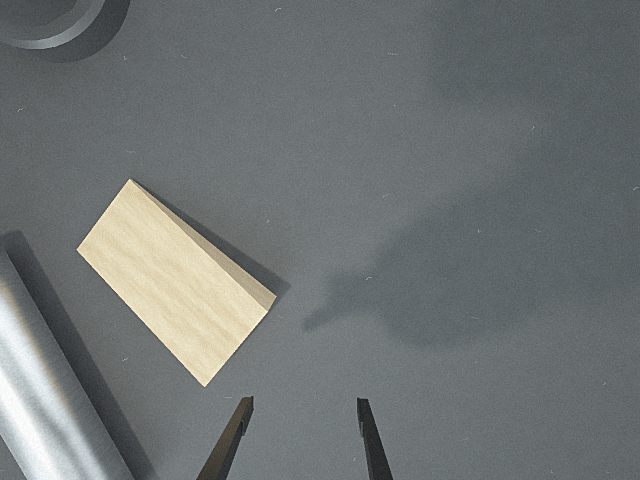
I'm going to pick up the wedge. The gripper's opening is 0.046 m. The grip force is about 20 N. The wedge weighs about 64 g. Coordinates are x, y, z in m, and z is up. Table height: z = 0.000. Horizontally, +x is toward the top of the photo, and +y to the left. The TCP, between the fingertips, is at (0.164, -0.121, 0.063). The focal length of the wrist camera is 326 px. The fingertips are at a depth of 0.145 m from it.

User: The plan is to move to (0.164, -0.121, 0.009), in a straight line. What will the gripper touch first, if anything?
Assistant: Nothing

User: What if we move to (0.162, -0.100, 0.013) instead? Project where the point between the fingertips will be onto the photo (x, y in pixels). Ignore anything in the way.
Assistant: (275, 355)

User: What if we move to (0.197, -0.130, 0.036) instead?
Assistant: (325, 311)

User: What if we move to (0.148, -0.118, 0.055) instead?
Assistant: (299, 423)

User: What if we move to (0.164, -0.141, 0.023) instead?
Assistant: (345, 361)

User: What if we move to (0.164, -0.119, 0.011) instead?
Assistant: (307, 351)
